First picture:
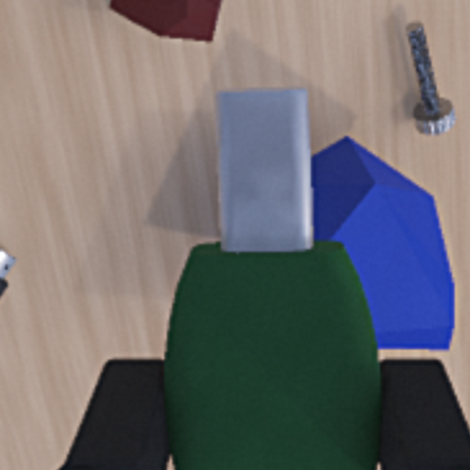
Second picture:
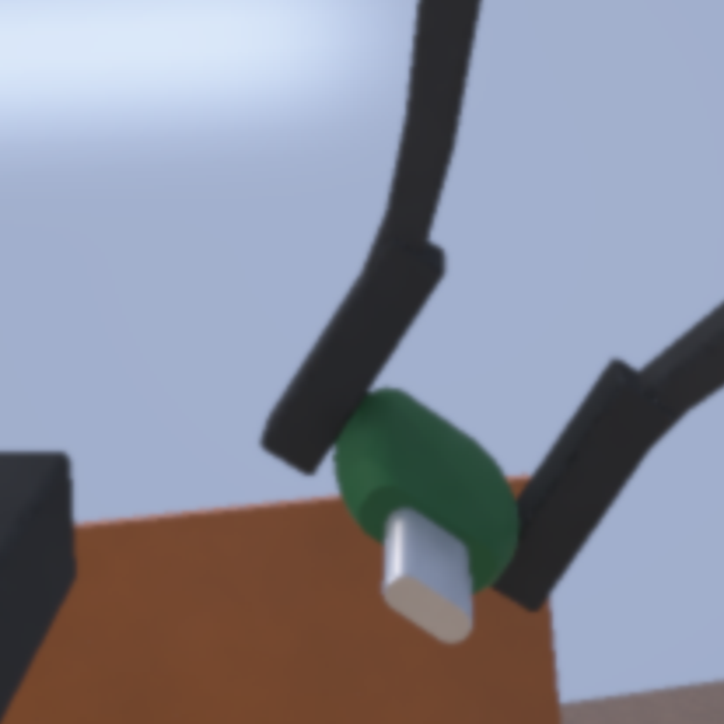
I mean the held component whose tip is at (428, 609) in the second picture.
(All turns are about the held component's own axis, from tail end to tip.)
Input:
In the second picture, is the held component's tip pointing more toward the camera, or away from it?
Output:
Toward
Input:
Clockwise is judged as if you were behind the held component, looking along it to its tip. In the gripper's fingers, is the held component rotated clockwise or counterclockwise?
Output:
Counterclockwise
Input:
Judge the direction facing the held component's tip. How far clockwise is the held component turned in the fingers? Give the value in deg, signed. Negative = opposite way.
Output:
3
